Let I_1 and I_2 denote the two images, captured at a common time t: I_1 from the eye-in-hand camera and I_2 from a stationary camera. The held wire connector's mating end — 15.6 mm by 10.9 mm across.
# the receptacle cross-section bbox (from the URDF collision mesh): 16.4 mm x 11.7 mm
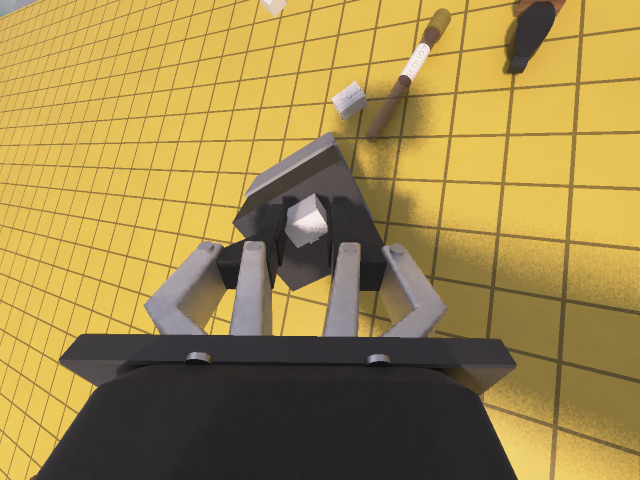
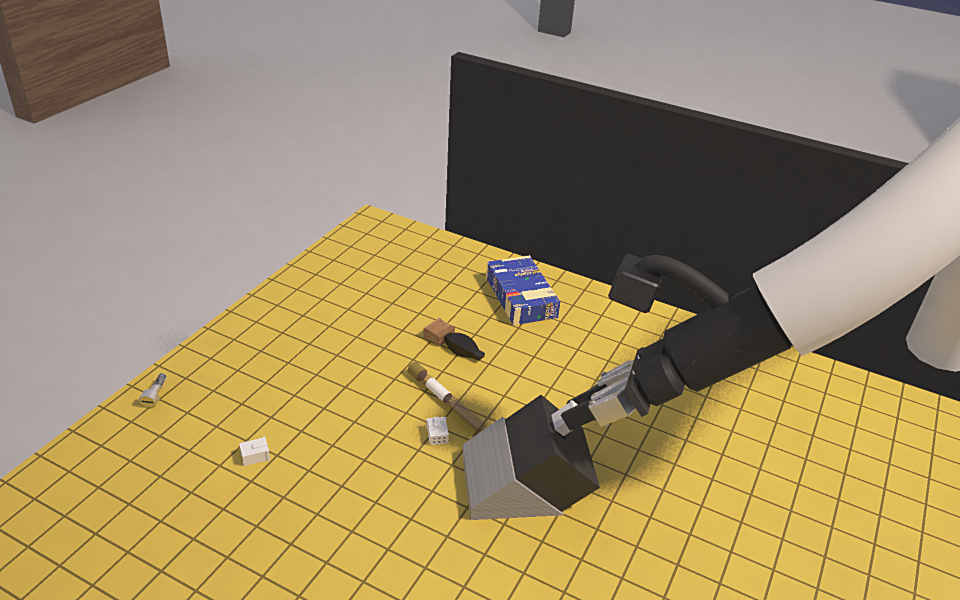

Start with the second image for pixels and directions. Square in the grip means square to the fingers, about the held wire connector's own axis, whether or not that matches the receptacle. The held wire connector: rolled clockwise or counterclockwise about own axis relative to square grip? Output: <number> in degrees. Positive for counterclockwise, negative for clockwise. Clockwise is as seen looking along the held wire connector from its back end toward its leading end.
+31
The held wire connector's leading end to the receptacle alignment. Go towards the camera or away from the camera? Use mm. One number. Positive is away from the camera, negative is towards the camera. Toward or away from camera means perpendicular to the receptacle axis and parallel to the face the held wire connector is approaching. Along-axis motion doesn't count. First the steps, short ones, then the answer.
The second image: leading end at [557, 425], receptacle at [559, 428]
The first image: leading end at [307, 209], receptacle at [308, 215]
Let g be the gap along the axis, d the offset away from the second image's camera, and s the offset downward in the second image
s ≈ -3.1 mm
In the second image it looks -0.3 mm out along the axis: 0.94 g + 0.34 d = -0.3
In the first image it looks -0.6 mm across the axis (right is positive): 0.98 d - 0.22 s = -0.6
Solving: g = 0.2 mm, d = -1.3 mm
Answer: +1.3
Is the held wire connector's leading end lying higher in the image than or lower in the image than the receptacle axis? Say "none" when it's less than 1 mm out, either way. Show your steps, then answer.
Leading end at [557, 425], receptacle at [559, 428]
Gap along the axis ≈ 0.2 mm
Pushed straight in, it lands at [556, 425]
Its miss has a component of 4.0 px up in the image
Scale that way ≈ 1.3 px/mm
Offset = 4.0 / 1.3 = 3.1 mm
Answer: Higher
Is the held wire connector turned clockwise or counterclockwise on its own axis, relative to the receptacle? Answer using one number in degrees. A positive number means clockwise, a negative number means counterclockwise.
-1
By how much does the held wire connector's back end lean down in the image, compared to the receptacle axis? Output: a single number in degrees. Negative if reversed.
0
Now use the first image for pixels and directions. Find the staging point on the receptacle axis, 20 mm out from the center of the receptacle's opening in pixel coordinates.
[308, 235]
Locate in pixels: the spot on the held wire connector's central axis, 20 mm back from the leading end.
[307, 228]
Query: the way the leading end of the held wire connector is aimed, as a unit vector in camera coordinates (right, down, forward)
[-0.05, -0.53, 0.85]
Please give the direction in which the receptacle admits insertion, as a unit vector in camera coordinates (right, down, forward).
[-0.05, -0.53, 0.85]
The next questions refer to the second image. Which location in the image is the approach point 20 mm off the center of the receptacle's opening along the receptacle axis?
[579, 415]
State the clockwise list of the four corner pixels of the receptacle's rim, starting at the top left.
[553, 417], [562, 424], [566, 440], [556, 432]
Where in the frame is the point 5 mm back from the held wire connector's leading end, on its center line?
[562, 422]
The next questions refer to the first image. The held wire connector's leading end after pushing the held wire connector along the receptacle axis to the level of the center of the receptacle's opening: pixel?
[307, 209]
